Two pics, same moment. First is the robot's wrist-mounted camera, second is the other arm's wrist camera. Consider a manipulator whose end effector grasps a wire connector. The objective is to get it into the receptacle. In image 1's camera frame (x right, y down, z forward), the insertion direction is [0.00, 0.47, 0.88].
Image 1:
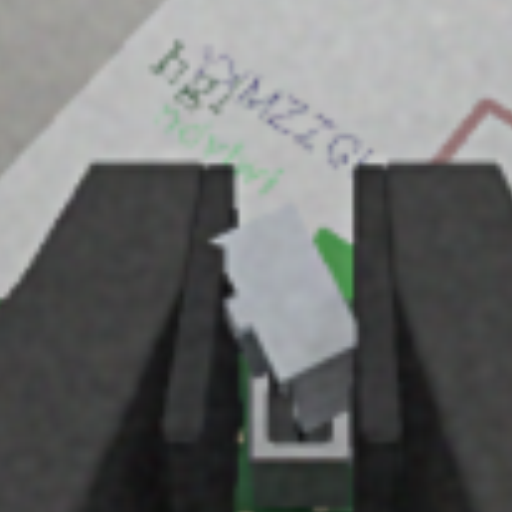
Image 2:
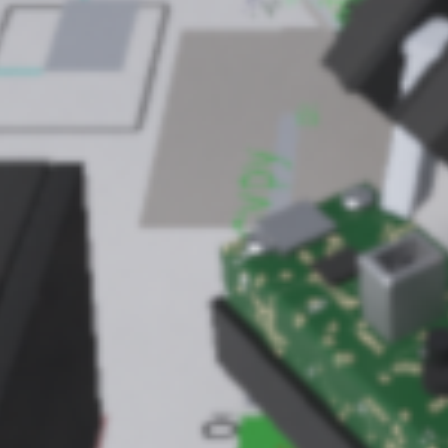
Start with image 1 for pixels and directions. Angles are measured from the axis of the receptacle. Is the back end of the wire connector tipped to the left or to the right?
left
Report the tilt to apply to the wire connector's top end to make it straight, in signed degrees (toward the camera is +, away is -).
-11°
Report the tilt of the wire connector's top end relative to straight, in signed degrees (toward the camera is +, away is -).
+11°
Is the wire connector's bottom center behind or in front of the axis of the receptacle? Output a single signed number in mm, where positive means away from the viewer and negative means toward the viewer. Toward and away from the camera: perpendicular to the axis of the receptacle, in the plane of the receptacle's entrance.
-2
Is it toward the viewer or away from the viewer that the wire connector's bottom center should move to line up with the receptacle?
away
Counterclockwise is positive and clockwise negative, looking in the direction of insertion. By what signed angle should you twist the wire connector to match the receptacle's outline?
-26°
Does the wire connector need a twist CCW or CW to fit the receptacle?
It needs a 26° twist CW.
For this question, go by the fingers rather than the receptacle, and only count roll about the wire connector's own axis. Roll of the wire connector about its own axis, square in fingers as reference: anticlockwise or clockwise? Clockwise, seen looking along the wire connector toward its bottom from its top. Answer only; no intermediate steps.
anticlockwise
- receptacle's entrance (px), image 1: [300, 394]
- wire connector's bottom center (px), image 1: [309, 372]
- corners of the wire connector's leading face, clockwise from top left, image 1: [257, 340], [316, 311], [362, 404], [303, 434]
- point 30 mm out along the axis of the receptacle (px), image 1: [292, 233]
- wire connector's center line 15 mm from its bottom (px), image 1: [299, 335]
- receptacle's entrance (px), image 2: [402, 255]
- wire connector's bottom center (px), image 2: [406, 202]
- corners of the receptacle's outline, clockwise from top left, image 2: [370, 256], [414, 236], [434, 253], [390, 274]
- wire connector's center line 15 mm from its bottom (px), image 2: [422, 119]
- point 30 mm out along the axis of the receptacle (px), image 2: [397, 97]
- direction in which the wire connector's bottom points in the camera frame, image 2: [-0.14, 0.84, 0.52]
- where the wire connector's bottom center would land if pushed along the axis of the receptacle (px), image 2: [407, 248]
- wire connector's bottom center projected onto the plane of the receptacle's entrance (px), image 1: [311, 413]
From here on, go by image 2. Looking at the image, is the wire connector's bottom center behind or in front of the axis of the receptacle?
behind
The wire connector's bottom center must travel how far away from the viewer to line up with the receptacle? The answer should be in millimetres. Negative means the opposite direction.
-2
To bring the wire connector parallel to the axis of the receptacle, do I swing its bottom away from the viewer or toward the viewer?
away
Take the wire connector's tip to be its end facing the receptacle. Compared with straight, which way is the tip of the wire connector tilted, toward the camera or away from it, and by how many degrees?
Toward the camera, 5°
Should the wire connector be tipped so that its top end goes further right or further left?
left
